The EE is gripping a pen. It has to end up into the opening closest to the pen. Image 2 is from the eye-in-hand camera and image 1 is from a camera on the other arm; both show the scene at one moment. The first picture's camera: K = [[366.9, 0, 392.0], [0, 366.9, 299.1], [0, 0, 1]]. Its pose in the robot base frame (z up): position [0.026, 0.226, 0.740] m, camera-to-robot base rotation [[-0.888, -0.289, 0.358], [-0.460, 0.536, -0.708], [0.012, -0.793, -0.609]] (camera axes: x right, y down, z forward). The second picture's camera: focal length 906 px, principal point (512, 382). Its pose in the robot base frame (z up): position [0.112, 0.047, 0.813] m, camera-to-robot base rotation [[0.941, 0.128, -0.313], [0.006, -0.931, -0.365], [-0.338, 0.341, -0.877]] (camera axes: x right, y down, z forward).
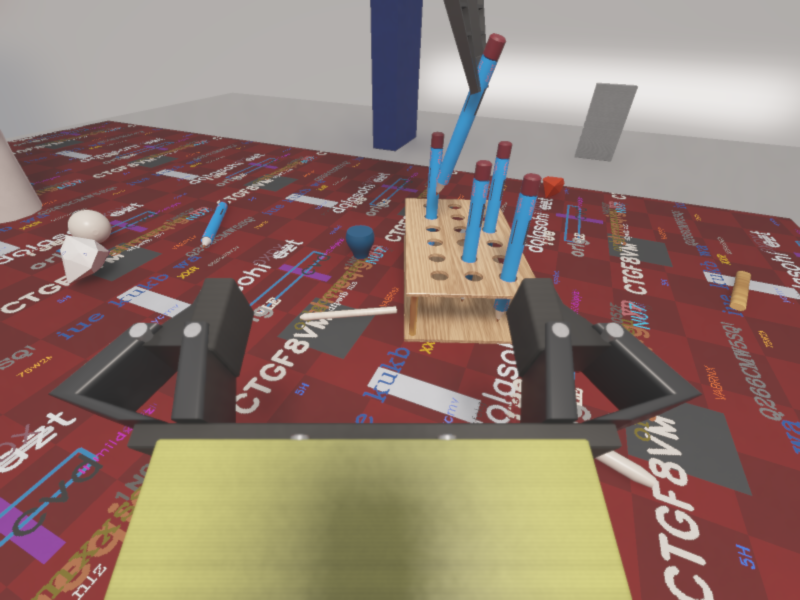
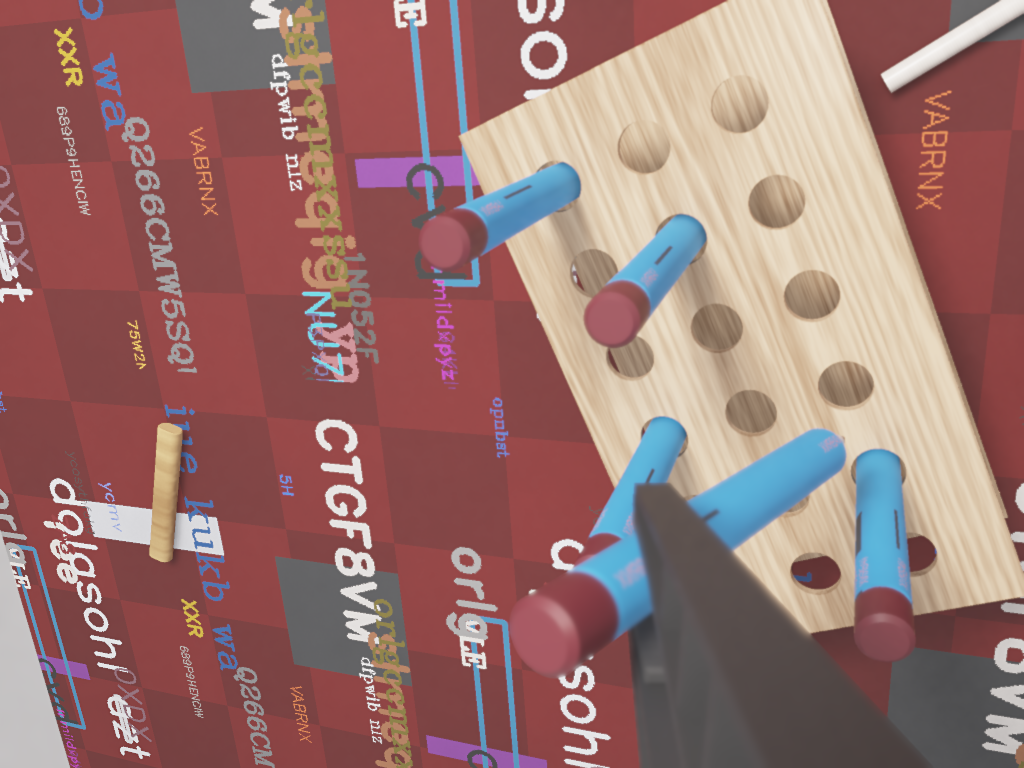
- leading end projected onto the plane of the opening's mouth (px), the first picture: (433, 228)
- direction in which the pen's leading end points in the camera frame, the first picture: [-0.23, 0.59, 0.77]
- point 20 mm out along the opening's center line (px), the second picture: (844, 418)
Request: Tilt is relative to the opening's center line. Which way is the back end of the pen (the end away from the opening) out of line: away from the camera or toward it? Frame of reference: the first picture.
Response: Toward it
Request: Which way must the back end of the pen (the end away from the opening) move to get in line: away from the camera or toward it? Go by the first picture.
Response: Away from the camera
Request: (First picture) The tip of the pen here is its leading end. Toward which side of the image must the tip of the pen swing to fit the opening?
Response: Right
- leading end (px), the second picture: (842, 438)
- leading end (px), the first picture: (436, 195)
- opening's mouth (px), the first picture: (432, 228)
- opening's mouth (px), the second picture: (845, 386)
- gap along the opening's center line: 27.8 mm
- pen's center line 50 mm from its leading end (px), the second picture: (741, 505)
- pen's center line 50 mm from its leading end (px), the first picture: (460, 133)
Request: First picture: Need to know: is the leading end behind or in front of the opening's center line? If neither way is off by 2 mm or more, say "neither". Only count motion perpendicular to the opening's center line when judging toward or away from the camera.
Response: neither
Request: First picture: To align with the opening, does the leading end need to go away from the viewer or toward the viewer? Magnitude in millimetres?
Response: toward, 1.1 mm
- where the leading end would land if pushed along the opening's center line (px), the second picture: (844, 390)
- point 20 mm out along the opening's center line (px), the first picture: (435, 205)
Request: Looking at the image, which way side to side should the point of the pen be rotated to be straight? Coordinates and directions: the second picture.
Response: Left
